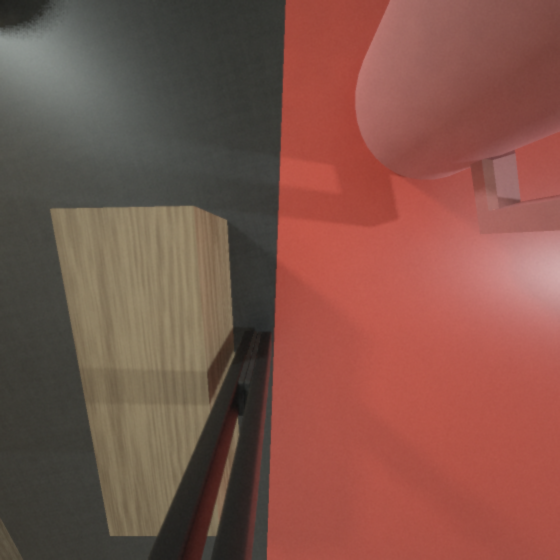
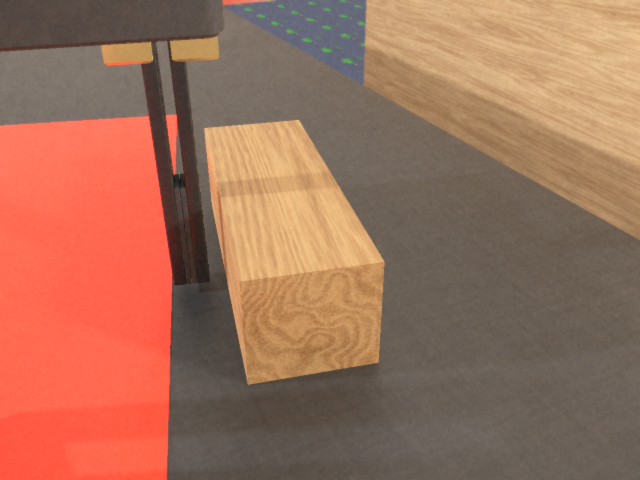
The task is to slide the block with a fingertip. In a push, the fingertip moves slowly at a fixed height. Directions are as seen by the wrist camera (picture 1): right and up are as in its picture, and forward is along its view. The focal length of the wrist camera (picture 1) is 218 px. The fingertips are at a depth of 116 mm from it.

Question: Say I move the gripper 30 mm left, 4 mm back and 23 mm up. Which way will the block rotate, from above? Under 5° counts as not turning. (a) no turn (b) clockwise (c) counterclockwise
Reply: c
